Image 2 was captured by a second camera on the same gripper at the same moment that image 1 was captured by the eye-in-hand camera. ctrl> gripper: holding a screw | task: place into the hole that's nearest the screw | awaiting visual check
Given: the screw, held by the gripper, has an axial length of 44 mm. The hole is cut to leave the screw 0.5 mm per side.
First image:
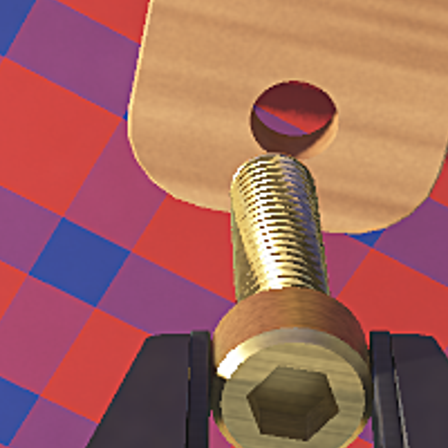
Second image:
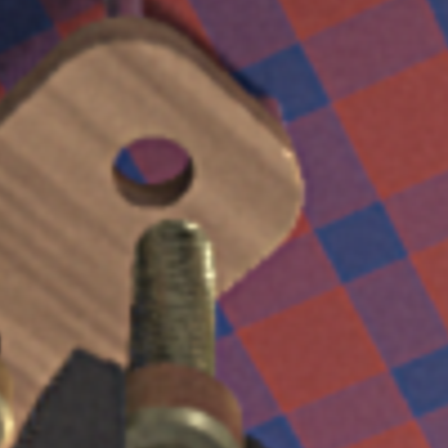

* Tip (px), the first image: (272, 188)
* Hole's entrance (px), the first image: (294, 121)
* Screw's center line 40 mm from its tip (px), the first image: (290, 380)
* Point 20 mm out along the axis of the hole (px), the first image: (292, 199)
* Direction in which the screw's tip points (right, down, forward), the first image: [-0.02, -0.45, 0.89]
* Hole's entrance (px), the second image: (153, 173)
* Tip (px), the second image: (174, 251)
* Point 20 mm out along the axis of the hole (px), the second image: (159, 253)
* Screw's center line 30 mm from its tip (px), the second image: (169, 393)
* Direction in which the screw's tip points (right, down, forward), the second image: [0.04, -0.51, 0.86]
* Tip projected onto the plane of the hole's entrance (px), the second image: (167, 181)
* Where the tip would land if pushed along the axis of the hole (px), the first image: (275, 120)
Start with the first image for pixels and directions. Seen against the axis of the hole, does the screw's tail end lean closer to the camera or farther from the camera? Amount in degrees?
Closer, 1 degree
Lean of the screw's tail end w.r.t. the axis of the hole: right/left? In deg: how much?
Right, 4 degrees
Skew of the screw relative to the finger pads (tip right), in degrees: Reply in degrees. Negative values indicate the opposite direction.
-1
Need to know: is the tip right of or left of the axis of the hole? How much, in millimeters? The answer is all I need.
Left, 2.3 mm
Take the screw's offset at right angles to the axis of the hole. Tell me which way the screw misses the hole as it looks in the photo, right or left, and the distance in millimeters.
Left, 2.3 millimeters
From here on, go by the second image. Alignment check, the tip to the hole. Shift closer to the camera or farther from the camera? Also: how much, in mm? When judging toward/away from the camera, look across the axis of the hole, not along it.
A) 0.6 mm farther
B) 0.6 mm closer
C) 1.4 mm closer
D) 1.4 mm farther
C
